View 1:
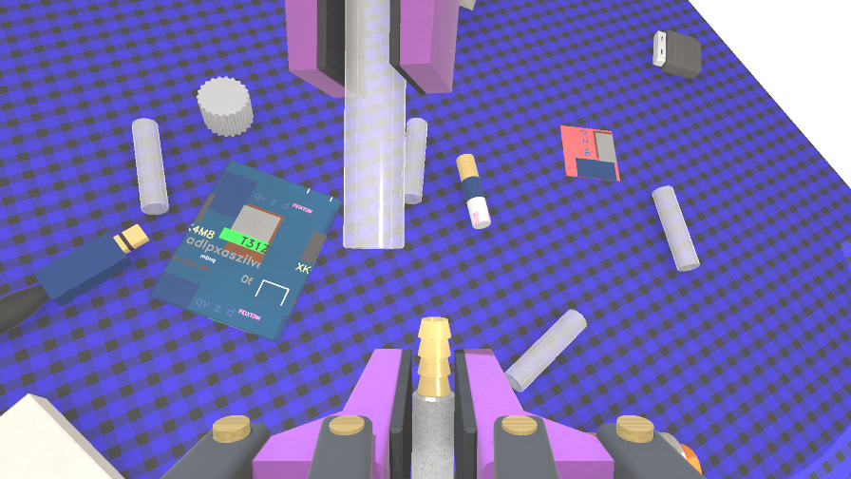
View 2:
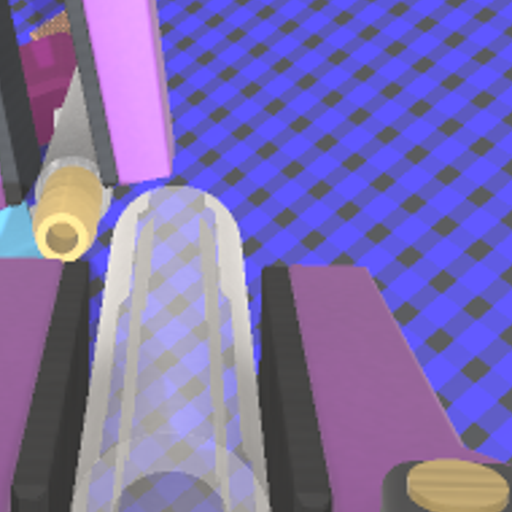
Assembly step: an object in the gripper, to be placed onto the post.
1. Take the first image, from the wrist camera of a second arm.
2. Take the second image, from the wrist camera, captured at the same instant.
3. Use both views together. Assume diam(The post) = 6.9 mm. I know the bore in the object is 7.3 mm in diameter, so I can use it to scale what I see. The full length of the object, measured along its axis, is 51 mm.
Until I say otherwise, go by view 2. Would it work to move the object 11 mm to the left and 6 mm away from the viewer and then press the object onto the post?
Yes. It's already straight, so go ahead.
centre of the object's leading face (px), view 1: [373, 247]
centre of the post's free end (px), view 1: [434, 319]
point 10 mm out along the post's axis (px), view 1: [435, 270]
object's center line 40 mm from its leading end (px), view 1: [375, 48]
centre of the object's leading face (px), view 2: [176, 247]
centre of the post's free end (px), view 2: [61, 238]
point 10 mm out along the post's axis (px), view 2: [53, 271]
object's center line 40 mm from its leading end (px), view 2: [172, 443]
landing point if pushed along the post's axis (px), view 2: [177, 200]
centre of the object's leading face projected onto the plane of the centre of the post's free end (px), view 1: [373, 319]
